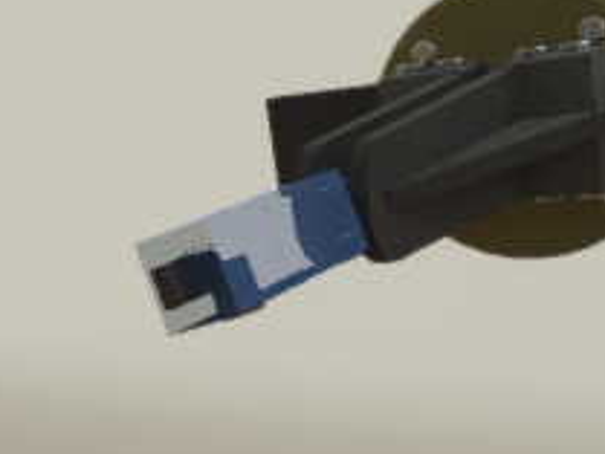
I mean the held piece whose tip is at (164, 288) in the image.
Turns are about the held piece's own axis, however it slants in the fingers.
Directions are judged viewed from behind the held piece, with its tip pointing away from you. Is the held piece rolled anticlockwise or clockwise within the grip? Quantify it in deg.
14.0 degrees clockwise
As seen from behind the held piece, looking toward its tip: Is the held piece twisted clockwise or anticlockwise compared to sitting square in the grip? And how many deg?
14.0 degrees clockwise
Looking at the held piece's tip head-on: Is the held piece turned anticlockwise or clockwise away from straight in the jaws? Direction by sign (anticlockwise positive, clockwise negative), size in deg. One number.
14.0
